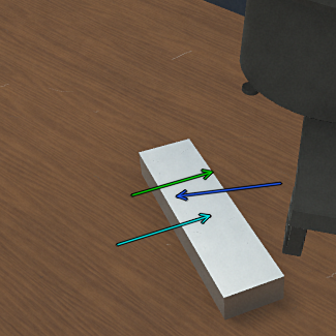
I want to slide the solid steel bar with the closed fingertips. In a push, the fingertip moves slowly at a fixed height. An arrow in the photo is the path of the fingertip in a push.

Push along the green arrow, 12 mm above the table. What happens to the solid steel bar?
It slides, and turns clockwise by about 30° (seen from above).
